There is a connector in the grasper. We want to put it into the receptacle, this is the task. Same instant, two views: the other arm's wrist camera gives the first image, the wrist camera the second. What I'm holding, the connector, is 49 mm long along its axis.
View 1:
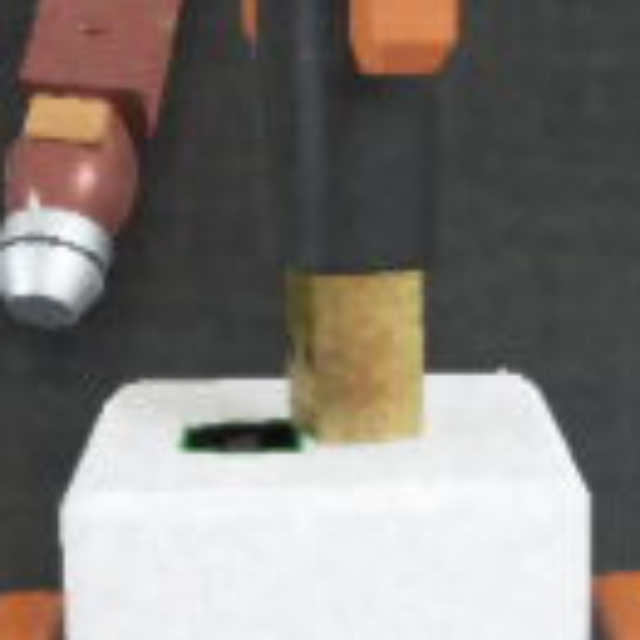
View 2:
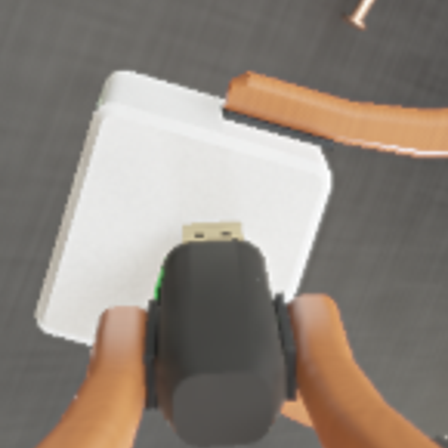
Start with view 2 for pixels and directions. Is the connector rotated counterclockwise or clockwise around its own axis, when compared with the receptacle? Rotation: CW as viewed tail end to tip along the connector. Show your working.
Across its tip, its midline runs from (183, 249) to (242, 245)
Matched to the receptacle, that would run from (184, 239) to (241, 255)
So it's rolled about 20° counterclockwise
=> Counterclockwise

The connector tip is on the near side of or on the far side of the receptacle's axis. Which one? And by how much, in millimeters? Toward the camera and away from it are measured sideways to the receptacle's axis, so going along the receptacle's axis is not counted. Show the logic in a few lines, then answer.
View 2: tip at (213, 247), receptacle at (187, 295)
View 1: tip at (352, 430), receptacle at (241, 437)
Let g be the gap along the axis, d the offset away from view 2's camera, and s the offset to the right in view 2
s ≈ 3.6 mm
In view 2 it looks -6.4 mm out along the axis: 0.35 g + 0.94 d - 0.03 s = -6.4
In view 1 it looks 0.2 mm out along the axis: 0.97 g - 0.07 d - 0.25 s = 0.2
Solving: g = 0.6 mm, d = -6.9 mm
=> 6.9 mm to the near side

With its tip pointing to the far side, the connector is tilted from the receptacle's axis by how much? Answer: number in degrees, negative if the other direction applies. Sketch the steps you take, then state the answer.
Tip at (213, 247)
30 mm back along its center line: (218, 332)
If it were straight, that would be at (217, 332)
The difference has a component of 0.1 px to the far side
At about 8.4 px/mm, that's 0.1 / 8.4 = 0.0 mm
Its tail end leans asin(0.0 / 30) = 0° that way
=> 0
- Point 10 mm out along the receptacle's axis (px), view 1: (236, 297)
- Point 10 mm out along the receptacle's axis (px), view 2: (187, 322)
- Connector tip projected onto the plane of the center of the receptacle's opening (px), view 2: (213, 245)
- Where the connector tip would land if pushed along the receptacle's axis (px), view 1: (352, 439)
